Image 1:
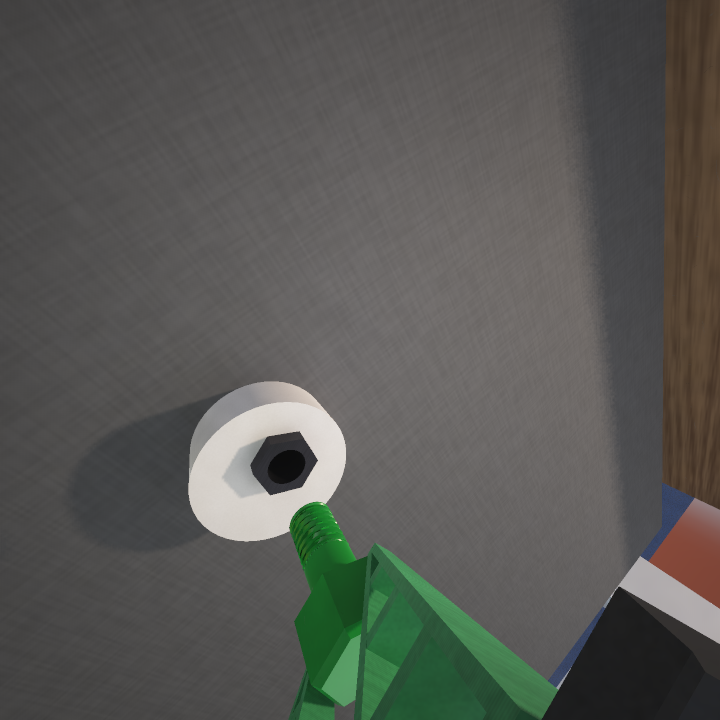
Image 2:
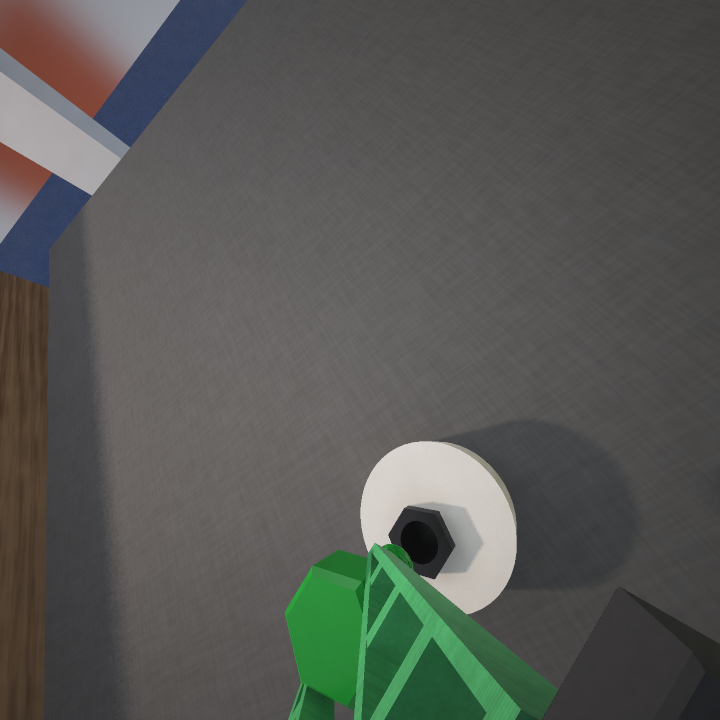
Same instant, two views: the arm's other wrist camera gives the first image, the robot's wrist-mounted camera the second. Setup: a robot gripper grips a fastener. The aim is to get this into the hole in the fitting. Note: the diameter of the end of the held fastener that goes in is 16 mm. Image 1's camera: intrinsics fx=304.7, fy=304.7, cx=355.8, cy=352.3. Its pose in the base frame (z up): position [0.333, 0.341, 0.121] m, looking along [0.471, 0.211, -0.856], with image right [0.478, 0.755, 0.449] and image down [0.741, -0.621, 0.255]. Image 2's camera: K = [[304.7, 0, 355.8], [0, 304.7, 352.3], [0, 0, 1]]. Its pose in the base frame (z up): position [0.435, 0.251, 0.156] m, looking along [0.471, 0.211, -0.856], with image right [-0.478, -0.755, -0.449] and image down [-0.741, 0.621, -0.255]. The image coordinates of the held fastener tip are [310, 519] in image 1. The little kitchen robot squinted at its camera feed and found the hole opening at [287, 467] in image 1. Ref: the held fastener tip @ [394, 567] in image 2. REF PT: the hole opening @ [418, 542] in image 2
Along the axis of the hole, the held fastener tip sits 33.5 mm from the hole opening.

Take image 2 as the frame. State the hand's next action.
It's lined up and straight, so guide it straight in.
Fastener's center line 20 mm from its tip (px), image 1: [330, 565]
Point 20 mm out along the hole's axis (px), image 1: [299, 495]
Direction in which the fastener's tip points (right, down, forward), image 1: [-0.44, -0.25, 0.86]
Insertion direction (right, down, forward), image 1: [-0.45, -0.25, 0.86]
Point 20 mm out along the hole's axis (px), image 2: [405, 555]
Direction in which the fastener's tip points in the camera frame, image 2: [0.44, 0.25, 0.86]
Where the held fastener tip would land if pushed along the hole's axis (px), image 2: [418, 542]
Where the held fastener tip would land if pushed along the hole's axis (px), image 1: [286, 467]

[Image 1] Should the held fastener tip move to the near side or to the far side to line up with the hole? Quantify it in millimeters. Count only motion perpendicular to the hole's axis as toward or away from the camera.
0.0 mm

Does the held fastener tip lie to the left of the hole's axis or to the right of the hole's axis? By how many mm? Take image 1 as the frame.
0.0 mm
